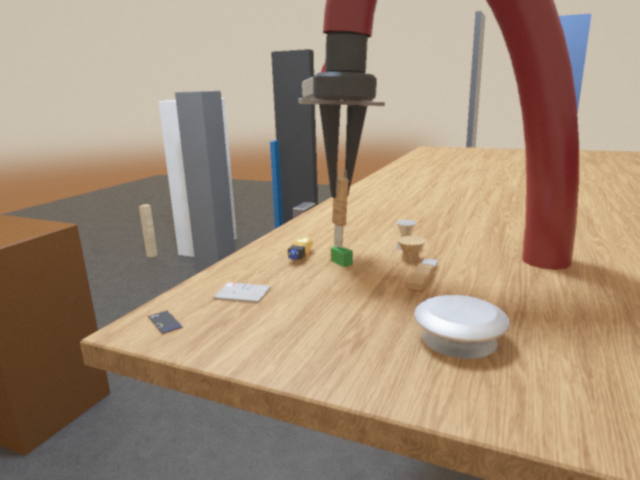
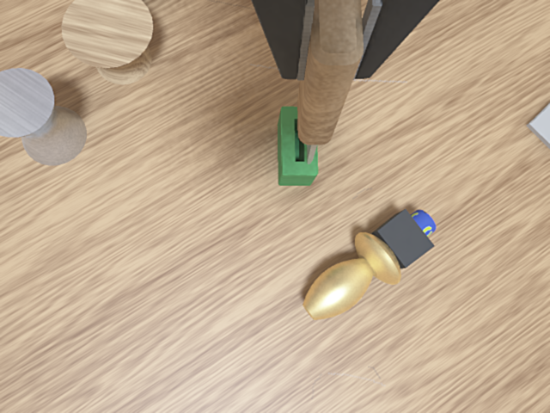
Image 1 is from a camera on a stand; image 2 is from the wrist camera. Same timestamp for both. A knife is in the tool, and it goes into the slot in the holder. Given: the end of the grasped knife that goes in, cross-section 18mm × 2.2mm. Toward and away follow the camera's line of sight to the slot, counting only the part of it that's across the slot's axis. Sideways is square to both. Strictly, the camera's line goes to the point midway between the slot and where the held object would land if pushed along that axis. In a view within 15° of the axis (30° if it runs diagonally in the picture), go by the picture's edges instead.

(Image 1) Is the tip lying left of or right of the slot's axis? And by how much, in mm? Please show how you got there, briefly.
Tip at [338, 246], slot at [341, 248]
Gap along the axis ≈ 3.0 mm
Pushed straight in, it lands at [338, 248]
Its miss has a component of 3.5 px left
Scale that way ≈ 0.73 px/mm
Offset = 3.5 / 0.73 = 4.8 mm
Answer: 4.8 mm left
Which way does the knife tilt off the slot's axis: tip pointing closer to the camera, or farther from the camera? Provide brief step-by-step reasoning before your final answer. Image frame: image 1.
If it were straight, the knife would be seen about 71° from end-on
It's seen about 73° from end-on
Its top leans 73 - 71 = 2° farther from the camera, so its tip points closer to the camera
Answer: closer
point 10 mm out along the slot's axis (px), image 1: [341, 241]
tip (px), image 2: [308, 145]
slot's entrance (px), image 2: [299, 140]
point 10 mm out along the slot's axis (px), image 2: [302, 132]
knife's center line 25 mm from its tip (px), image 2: [312, 125]
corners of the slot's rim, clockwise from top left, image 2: [294, 118], [303, 118], [304, 161], [295, 161]
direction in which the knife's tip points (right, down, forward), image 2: [-0.01, 0.20, 0.98]
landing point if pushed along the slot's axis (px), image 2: [307, 147]
